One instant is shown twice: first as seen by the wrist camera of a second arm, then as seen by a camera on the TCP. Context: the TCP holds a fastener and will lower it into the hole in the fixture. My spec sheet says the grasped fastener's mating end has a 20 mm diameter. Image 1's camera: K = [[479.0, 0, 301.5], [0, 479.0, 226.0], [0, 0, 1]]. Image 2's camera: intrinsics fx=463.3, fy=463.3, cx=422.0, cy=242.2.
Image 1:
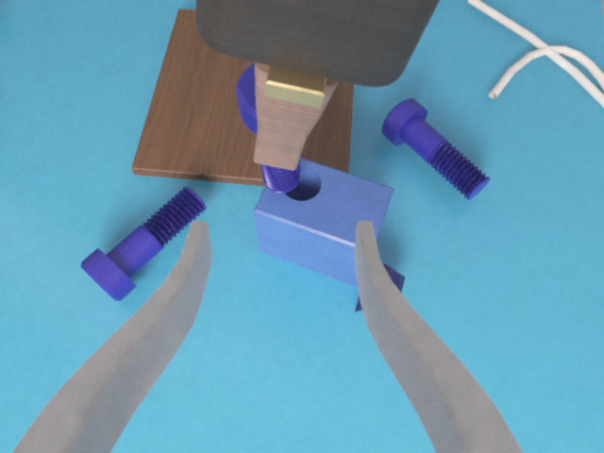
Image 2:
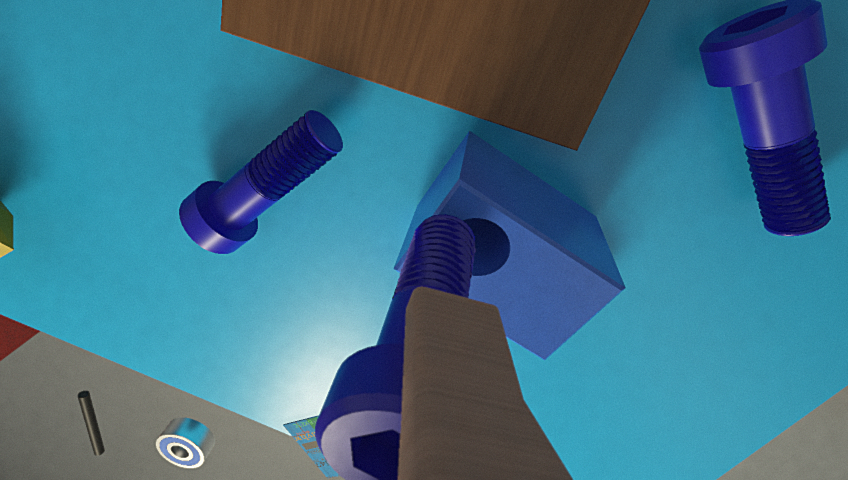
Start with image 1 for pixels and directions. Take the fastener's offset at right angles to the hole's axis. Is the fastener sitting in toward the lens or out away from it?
out
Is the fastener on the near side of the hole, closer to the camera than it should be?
No
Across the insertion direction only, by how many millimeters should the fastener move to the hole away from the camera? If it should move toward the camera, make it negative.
-2 mm
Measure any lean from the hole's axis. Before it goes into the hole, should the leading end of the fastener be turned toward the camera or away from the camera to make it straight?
toward
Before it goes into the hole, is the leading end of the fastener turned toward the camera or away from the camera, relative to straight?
away
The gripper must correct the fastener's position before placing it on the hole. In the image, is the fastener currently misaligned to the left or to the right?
To the left
